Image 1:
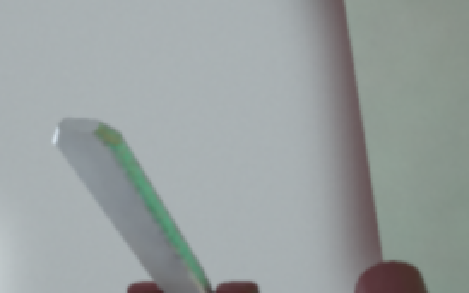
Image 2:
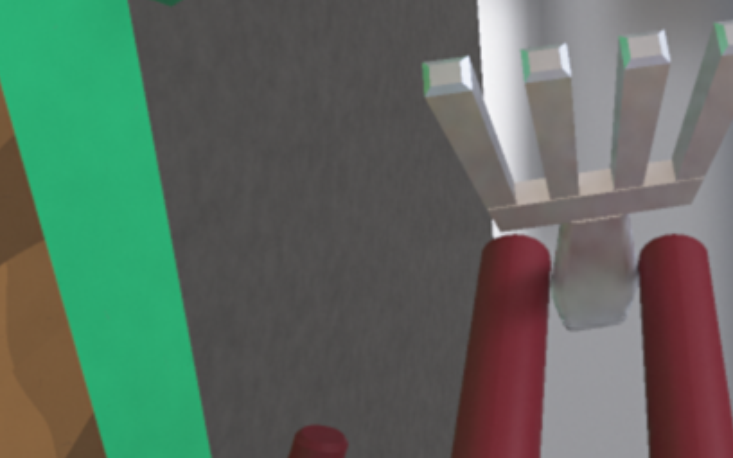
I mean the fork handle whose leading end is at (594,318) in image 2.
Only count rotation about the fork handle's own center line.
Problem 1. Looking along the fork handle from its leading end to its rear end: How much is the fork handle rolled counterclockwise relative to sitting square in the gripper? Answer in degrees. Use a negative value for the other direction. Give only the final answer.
-8.5
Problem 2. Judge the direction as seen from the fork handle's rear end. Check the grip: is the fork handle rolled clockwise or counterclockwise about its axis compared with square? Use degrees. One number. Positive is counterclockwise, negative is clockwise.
8.5
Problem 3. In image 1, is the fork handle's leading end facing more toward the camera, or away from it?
toward
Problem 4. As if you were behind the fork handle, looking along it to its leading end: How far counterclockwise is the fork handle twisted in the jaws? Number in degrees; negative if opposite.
8.5
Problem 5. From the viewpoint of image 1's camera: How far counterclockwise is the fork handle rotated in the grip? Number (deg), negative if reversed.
-8.5
